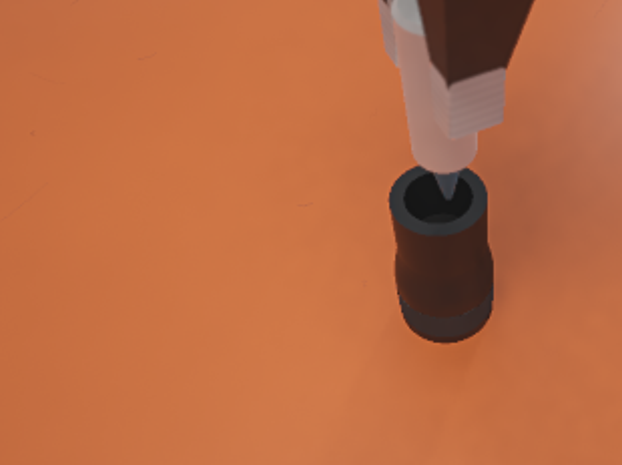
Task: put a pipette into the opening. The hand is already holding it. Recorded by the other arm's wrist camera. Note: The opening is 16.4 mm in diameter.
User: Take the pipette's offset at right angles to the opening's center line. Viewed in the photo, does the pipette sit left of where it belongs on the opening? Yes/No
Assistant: No
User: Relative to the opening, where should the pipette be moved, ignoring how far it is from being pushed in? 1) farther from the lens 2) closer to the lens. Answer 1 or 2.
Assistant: 1
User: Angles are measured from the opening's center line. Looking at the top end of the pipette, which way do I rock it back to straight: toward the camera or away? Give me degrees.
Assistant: Away from the camera, 5°
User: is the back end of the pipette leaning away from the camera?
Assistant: no
